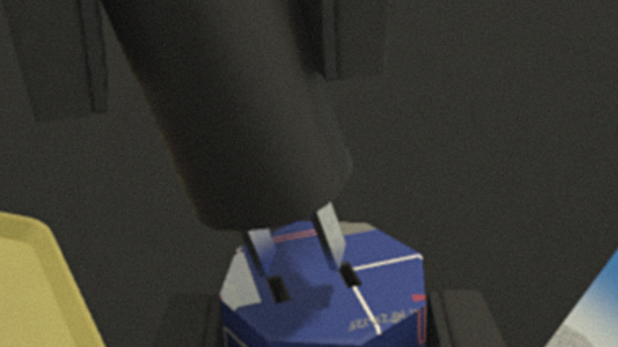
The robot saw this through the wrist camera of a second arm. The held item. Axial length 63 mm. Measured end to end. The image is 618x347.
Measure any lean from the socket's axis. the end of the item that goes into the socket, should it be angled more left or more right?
left
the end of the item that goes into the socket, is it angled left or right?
right
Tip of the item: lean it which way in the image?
Left
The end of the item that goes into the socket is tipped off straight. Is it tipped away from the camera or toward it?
away
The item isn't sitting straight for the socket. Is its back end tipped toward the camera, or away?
Toward
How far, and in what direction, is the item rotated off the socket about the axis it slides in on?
30 degrees clockwise
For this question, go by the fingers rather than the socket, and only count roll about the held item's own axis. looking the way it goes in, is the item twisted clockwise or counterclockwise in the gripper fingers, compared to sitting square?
clockwise
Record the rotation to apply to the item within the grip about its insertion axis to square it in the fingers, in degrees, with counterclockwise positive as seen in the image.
+30°
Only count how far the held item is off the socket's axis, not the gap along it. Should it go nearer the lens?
No
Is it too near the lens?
Yes
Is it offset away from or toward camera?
Toward
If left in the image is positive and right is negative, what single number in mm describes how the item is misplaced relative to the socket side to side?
+1.6 mm
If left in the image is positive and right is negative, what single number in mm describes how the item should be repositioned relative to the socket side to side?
-1.6 mm
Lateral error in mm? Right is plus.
-1.6 mm
